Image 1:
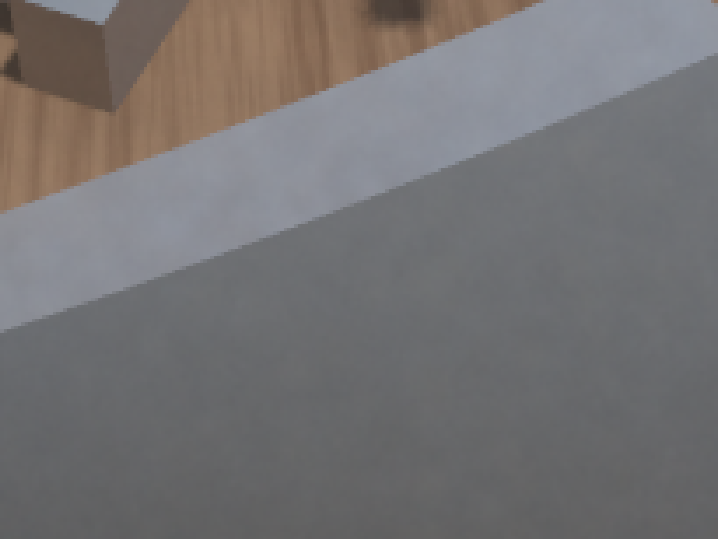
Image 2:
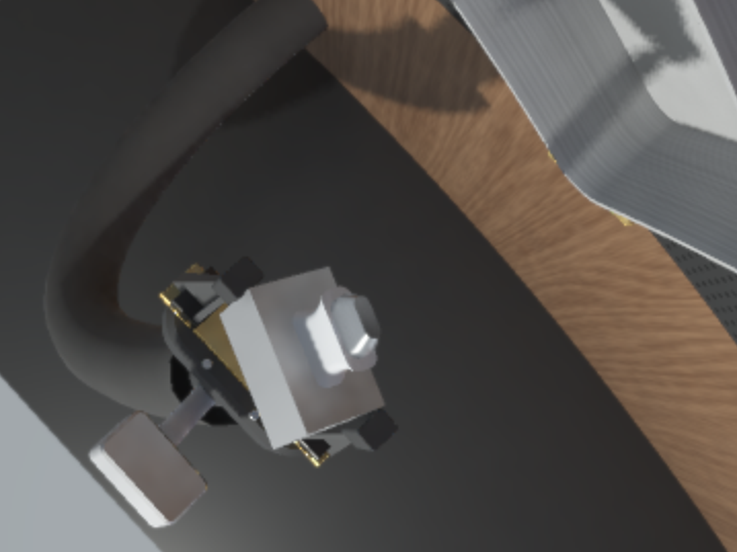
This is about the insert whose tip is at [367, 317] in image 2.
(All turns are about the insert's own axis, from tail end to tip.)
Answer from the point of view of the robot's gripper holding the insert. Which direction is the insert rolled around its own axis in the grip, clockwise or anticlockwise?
Anticlockwise
